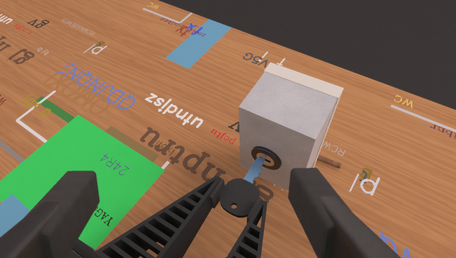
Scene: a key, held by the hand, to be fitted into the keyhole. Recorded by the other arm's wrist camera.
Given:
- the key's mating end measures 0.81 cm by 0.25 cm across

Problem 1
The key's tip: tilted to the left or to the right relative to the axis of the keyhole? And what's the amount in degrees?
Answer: 0.0°
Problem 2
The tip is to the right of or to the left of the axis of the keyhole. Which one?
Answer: Left
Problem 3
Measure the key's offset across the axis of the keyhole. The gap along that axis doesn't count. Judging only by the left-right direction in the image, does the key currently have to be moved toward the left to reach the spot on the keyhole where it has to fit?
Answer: No
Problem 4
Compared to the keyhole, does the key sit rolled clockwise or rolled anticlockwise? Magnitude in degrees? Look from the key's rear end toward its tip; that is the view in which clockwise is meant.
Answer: Unclear from this view: probably between 33.0° clockwise and 7.0° anticlockwise. I'd look again from closer, or from another side.
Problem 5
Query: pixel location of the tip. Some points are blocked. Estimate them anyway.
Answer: (263, 158)
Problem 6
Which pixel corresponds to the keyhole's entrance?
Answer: (265, 159)
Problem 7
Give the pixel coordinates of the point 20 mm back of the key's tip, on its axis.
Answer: (249, 181)
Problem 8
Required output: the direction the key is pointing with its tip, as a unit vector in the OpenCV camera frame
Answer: [0.52, -0.70, 0.48]
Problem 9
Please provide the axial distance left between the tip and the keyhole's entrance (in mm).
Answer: 1.6
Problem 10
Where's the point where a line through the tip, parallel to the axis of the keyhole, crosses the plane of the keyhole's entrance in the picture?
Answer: (264, 156)
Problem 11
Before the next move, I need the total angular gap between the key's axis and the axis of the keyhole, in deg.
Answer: 0.7
